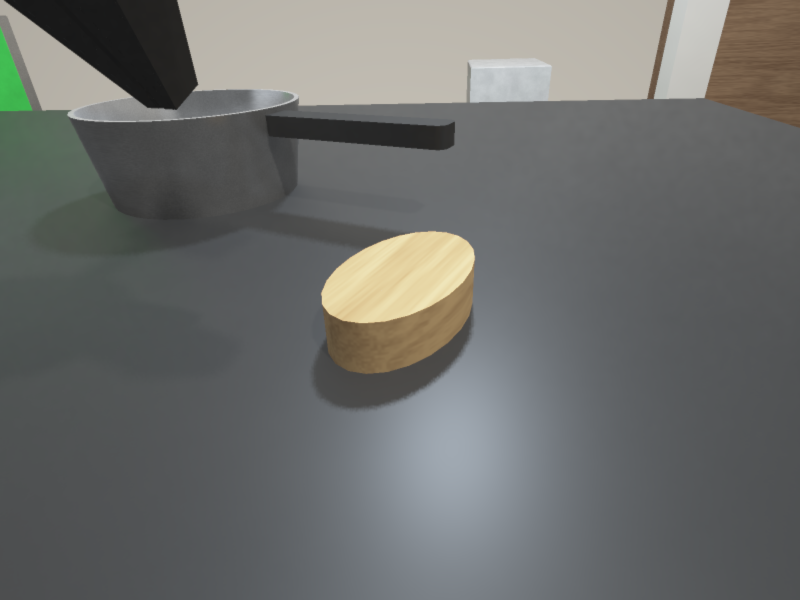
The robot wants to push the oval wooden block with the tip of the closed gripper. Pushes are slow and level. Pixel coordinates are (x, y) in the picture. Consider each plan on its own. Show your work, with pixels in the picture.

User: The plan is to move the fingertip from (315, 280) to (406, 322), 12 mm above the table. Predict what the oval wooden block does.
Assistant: Center of mass: (403, 292)
Looking along the push, its line passes 19 mm right of the center of mass.
Pushing on the right turns it counterclockwise.
Answer: It slides, and turns counterclockwise by about 50° (seen from above).

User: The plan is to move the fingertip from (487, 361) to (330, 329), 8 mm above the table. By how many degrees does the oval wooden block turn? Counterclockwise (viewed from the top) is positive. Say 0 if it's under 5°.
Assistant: Center of mass: (403, 292)
Looking along the push, its line passes 33 mm left of the center of mass.
Pushing on the left turns it clockwise.
Answer: -39

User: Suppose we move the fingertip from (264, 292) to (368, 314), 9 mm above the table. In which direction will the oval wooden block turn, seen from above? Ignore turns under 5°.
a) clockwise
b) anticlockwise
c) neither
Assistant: Center of mass: (403, 292)
Looking along the push, its line passes 19 mm right of the center of mass.
Pushing on the right turns it counterclockwise.
Answer: b
